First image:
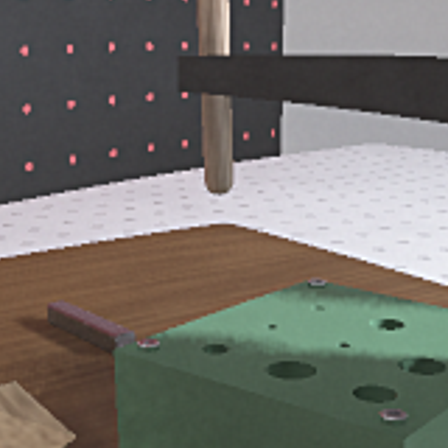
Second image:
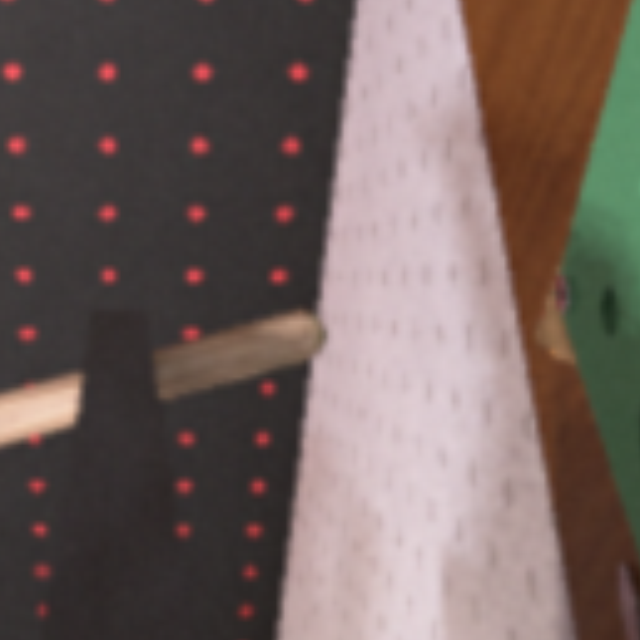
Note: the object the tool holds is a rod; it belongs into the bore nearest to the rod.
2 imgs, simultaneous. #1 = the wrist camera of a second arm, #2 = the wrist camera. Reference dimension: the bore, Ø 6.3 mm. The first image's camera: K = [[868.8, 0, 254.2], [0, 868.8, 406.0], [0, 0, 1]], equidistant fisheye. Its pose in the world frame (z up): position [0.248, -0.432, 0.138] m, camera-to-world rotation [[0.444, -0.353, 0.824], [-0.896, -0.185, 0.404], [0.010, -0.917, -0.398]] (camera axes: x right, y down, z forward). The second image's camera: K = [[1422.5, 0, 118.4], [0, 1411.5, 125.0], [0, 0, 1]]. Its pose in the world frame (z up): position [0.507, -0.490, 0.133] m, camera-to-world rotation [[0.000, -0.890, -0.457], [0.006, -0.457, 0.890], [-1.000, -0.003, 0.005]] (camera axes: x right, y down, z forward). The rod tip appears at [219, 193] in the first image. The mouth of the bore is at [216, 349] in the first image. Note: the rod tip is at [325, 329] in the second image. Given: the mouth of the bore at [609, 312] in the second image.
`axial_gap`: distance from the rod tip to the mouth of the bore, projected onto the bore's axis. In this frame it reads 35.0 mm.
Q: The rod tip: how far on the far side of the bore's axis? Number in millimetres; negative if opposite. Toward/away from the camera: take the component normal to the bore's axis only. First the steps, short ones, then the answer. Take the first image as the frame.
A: The first image: tip at [219, 193], bore at [216, 349]
The second image: tip at [325, 329], bore at [609, 312]
Let g be the gap along the axis, d the offset away from the first image's camera, and s the offset to the right in the first image
s ≈ 0.9 mm
In the first image it looks 32.3 mm out along the axis: 0.94 g + 0.34 d = 32.3
In the second image it looks 2.2 mm across the axis (down is positive): -0.99 d + 0.1 s = 2.2
Solving: g = 35.1 mm, d = -2.1 mm
Final answer: -2.1
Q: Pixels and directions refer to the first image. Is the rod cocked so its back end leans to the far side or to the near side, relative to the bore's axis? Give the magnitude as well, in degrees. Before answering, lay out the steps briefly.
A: If it were straight, the rod would be seen about 81° from end-on
It's seen about 64° from end-on
Its back end leans 81 - 64 = 17° to the near side, so its tip points to the far side
Final answer: 17° to the near side
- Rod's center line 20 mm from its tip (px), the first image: [216, 103]
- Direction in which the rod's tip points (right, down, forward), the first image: [0.01, 0.77, 0.64]
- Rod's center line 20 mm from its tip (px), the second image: [168, 372]
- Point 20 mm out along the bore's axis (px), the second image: [446, 311]
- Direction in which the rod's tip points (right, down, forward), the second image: [0.96, -0.28, -0.03]
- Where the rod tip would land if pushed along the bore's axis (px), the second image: [611, 330]
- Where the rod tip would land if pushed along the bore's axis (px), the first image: [220, 352]
